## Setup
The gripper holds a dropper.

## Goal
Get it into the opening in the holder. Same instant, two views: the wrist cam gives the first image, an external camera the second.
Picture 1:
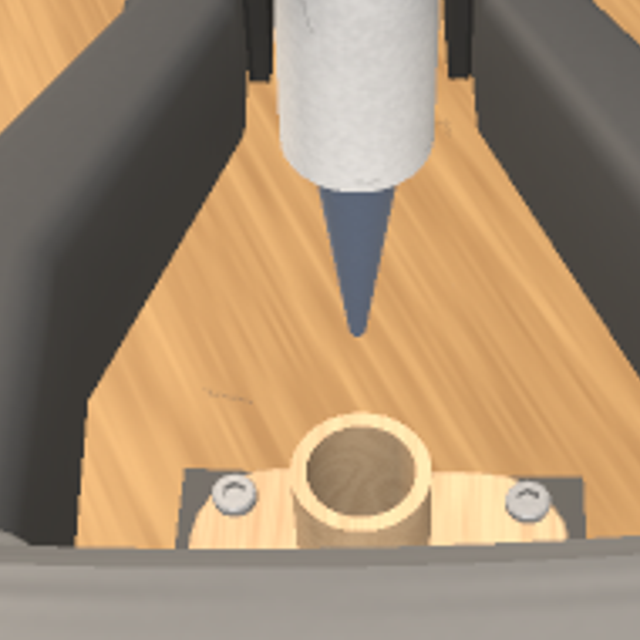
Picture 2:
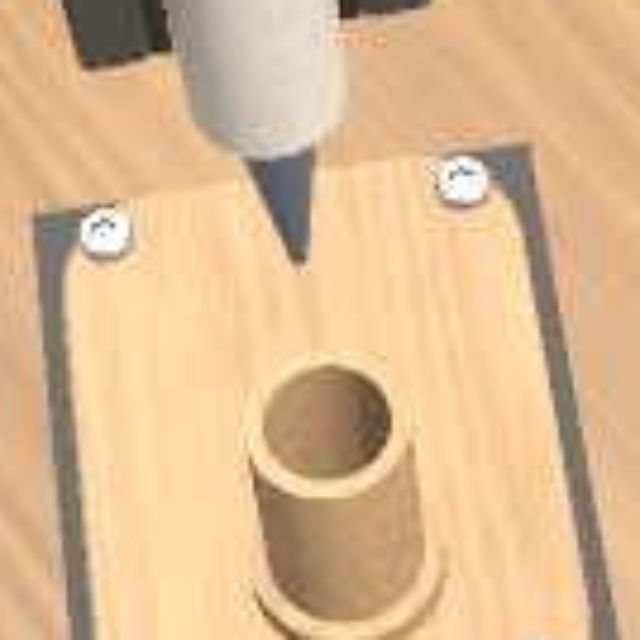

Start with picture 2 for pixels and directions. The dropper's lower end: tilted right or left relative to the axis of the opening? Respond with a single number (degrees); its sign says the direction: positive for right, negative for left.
1

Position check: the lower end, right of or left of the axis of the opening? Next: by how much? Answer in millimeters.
0.2 mm left

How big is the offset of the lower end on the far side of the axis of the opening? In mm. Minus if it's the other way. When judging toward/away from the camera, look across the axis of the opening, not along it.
1.5
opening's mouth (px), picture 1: (360, 470)
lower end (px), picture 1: (357, 329)
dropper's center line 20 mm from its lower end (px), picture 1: (356, 197)
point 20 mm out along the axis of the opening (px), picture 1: (357, 370)
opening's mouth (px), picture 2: (326, 422)
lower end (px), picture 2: (299, 257)
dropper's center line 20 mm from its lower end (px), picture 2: (277, 141)
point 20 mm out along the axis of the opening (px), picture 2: (311, 321)
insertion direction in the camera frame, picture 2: [0.03, 0.57, 0.82]
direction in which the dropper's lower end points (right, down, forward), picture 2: [0.05, 0.56, 0.82]
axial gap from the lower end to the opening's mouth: 29.3 mm
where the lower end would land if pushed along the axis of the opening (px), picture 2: (322, 409)
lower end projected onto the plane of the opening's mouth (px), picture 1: (362, 482)
